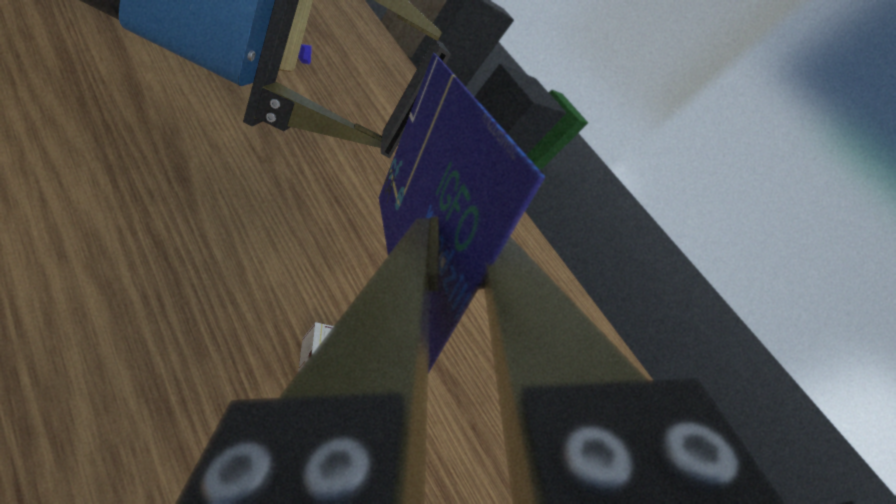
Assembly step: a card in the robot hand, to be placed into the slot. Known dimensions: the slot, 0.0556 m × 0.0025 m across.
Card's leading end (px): (404, 131)
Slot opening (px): (413, 106)
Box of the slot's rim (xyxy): [384, 52, 446, 154]
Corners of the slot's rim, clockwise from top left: (441, 52), (446, 55), (388, 154), (384, 152)
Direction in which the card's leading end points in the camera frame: [-0.22, -0.58, 0.78]
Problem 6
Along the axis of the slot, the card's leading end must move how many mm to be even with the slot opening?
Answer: Hard to tell when looking along the axis: about 60 to 82 mm. A look from the side would help.
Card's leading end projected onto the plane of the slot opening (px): (402, 90)
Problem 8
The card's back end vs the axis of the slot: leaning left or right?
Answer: Right
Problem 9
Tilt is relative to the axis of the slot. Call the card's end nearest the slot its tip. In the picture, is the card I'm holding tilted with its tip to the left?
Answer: Yes
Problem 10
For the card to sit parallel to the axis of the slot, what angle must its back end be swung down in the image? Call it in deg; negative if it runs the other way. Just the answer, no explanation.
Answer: -4
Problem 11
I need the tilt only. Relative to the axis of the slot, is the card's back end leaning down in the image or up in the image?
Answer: Down
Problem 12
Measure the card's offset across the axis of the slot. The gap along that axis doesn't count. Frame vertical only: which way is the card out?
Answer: Toward the top
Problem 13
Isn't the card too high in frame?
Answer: Yes
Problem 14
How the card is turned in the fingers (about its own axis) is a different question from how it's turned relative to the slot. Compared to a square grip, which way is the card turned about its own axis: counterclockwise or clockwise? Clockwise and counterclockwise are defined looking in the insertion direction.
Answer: Clockwise
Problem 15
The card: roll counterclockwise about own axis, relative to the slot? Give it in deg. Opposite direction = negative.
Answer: 9
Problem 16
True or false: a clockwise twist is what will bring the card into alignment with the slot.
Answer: True
